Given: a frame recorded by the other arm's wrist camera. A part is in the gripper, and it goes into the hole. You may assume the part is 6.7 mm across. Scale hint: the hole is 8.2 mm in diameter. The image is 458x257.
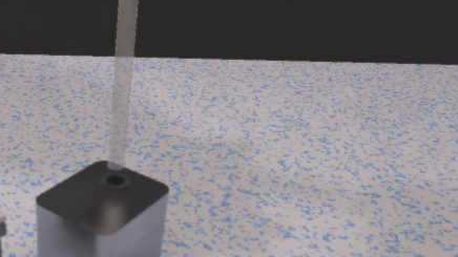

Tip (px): [115, 166]
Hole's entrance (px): [115, 180]
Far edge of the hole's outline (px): [115, 175]
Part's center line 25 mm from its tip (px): [120, 109]
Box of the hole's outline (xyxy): [105, 175, 125, 185]
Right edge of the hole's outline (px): [125, 180]
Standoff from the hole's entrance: 8 mm
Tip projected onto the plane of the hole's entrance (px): [114, 182]
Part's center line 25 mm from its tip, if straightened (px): [119, 110]
